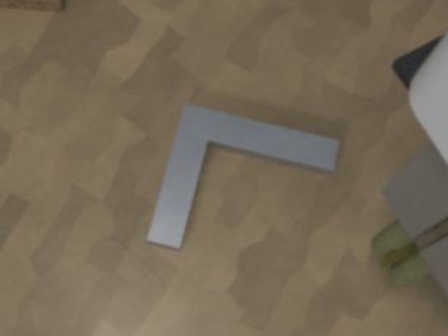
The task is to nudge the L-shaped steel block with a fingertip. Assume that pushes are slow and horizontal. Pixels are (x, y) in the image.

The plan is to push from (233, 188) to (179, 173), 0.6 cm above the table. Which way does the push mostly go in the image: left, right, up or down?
left

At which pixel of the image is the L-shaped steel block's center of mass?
(224, 161)

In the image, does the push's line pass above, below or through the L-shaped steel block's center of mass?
Below it

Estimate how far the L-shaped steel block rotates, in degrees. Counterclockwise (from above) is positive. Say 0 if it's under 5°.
-9
